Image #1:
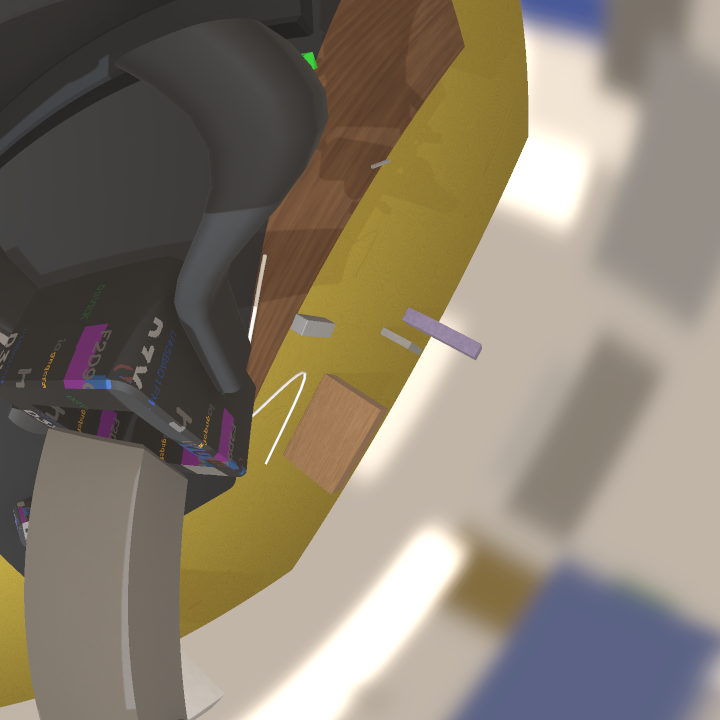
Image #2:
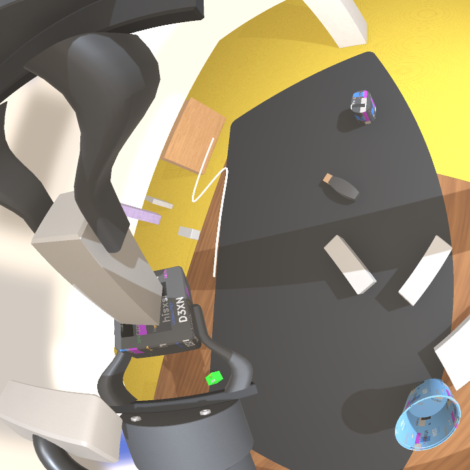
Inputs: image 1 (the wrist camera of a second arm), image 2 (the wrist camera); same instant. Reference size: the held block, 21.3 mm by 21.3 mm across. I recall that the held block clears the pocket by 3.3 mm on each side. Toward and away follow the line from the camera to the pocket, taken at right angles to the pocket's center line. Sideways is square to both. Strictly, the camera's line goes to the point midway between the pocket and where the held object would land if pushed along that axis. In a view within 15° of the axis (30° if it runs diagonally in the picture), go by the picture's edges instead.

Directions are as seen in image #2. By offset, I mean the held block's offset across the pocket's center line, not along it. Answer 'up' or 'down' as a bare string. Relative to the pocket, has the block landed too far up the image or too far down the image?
up

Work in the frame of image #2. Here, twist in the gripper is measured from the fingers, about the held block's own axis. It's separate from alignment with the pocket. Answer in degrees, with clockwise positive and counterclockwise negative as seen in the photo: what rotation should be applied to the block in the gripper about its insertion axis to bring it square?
+3°

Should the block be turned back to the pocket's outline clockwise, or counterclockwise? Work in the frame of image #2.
counterclockwise

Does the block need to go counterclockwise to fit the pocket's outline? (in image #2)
Yes
